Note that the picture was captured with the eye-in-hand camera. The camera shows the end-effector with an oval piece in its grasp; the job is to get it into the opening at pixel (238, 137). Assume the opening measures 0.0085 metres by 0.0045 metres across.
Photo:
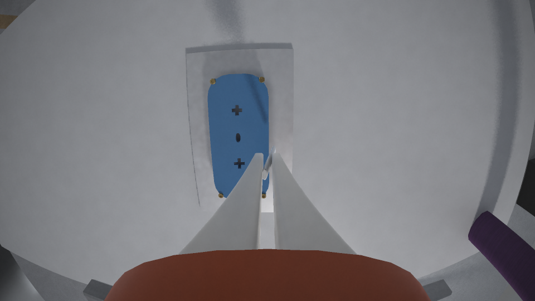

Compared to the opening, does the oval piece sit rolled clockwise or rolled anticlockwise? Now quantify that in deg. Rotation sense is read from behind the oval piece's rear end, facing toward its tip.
Unclear from this view: probably between 6 degrees clockwise and 24 degrees anticlockwise. I'd look again from closer, or from another side.
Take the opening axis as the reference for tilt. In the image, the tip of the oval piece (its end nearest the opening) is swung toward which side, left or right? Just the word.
right
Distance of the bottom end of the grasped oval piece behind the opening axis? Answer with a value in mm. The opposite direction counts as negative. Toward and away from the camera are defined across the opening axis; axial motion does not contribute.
0.9
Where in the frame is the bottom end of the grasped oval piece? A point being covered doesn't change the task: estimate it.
[273, 149]
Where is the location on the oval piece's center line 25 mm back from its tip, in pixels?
[270, 158]
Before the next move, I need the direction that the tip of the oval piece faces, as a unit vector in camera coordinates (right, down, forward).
[0.13, -0.27, 0.96]
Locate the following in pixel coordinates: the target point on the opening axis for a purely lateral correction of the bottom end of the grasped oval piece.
[236, 141]
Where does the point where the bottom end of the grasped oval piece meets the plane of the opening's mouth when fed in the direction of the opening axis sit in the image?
[273, 145]
